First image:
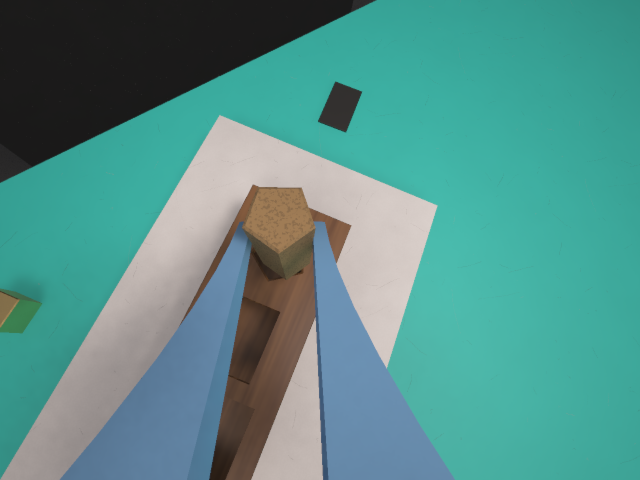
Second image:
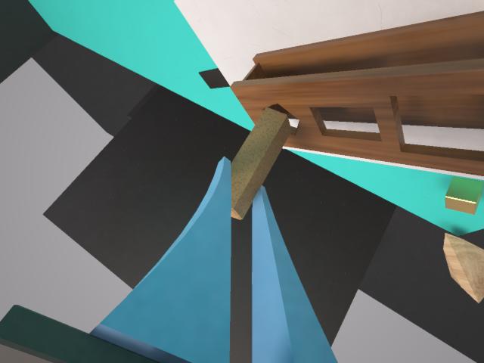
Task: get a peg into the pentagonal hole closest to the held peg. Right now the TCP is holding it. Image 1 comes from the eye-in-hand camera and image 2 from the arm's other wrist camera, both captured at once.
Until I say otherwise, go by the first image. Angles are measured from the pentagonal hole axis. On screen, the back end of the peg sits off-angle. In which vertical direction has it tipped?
Down
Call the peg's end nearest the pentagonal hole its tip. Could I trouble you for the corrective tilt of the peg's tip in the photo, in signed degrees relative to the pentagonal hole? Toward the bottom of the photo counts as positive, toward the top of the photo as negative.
+3°
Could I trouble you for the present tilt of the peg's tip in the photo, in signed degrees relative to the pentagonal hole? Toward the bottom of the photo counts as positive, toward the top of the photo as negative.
-3°
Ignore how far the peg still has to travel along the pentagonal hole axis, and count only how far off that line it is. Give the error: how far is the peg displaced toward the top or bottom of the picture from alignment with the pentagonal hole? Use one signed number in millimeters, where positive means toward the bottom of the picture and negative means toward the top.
+2 mm
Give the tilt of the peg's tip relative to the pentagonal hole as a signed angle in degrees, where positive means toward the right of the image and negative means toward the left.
+3°
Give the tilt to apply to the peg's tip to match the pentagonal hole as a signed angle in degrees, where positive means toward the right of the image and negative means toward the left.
-3°
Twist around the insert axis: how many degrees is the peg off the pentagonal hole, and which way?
23°, counterclockwise
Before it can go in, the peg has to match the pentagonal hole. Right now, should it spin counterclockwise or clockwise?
clockwise
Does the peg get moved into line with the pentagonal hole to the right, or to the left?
left
